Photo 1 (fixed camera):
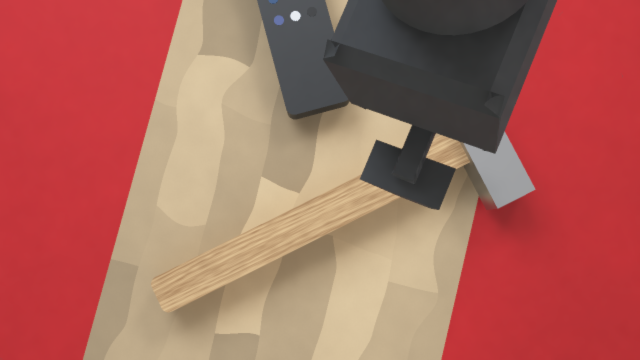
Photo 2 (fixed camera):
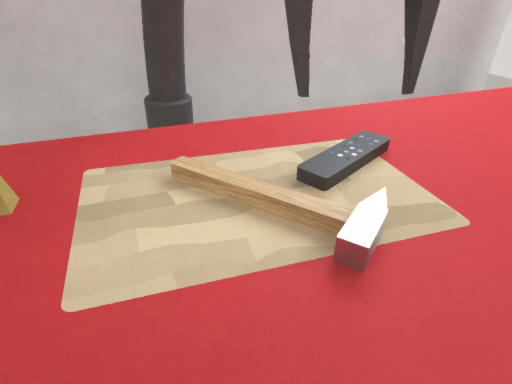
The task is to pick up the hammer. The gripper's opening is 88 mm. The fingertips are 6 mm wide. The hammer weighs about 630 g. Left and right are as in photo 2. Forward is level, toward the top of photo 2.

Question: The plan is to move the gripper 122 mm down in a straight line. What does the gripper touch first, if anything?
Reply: The hammer
